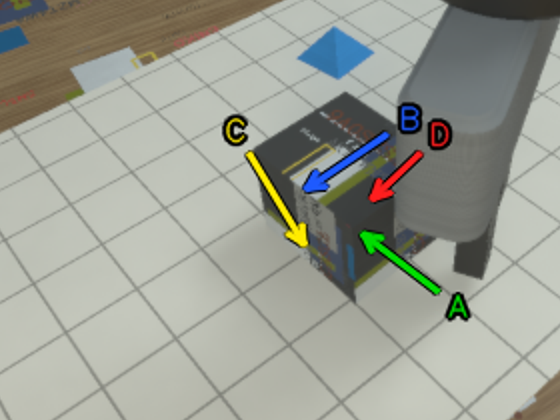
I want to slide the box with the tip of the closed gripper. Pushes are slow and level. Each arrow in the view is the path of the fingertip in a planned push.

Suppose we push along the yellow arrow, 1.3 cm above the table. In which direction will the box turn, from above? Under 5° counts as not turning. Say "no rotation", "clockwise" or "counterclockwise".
counterclockwise
